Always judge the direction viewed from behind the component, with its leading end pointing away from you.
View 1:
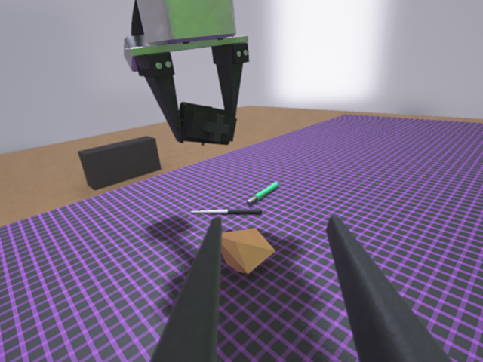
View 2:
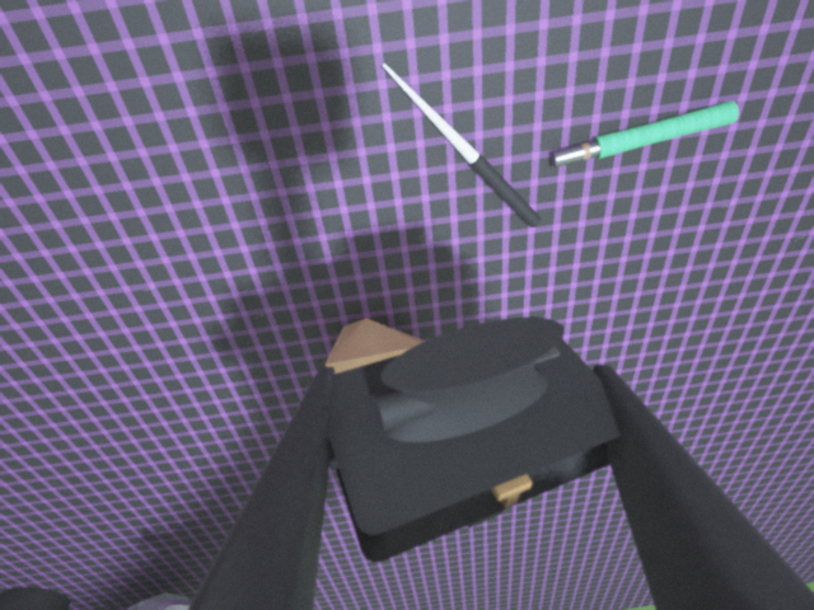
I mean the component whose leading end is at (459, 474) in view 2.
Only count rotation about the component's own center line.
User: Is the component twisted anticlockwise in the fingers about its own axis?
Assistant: Yes
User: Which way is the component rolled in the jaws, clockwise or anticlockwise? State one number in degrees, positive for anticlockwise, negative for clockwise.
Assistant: 21
